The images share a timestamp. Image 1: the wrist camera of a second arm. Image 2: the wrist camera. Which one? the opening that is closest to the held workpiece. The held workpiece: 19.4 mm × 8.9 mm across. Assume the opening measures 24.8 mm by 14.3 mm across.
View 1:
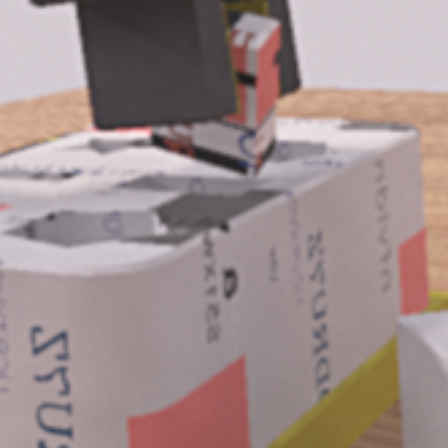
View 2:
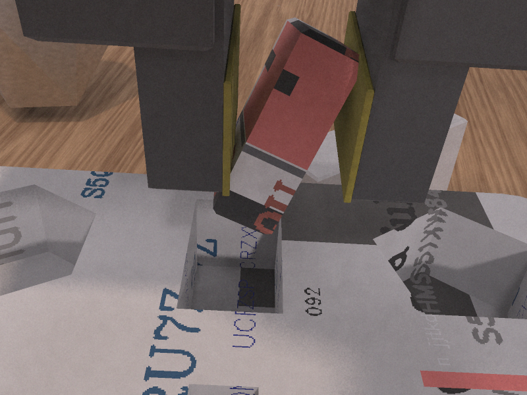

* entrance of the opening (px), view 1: (189, 184)
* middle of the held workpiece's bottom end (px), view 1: (212, 152)
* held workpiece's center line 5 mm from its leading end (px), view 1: (212, 128)
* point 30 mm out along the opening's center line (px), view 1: (179, 12)
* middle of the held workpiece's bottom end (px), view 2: (239, 199)
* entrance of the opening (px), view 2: (234, 249)
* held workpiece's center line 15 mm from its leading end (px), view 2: (284, 112)
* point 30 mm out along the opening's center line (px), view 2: (241, 61)
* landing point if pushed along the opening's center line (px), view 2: (237, 229)
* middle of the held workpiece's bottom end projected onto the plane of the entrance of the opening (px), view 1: (214, 185)
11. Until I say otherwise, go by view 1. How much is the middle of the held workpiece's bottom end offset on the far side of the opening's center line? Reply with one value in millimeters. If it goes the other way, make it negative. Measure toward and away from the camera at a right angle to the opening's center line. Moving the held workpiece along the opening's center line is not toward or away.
-2.4
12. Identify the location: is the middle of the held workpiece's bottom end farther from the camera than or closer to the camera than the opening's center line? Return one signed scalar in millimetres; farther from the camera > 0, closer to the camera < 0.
-2.4
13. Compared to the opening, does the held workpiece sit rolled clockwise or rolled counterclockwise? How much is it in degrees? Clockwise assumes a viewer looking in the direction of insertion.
0°
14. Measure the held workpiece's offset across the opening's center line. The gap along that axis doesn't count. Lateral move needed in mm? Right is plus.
-4.3 mm
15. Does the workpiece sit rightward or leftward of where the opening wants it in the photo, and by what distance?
Rightward, 4.3 mm
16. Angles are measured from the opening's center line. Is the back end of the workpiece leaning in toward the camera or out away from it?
toward
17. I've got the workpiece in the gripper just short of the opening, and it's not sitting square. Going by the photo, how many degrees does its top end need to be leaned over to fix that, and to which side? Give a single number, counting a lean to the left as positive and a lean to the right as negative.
3°
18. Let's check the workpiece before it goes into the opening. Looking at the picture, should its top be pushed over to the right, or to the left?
Left
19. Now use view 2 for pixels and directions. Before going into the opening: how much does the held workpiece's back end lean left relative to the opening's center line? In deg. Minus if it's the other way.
-24
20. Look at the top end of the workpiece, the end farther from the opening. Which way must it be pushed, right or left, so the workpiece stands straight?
Left
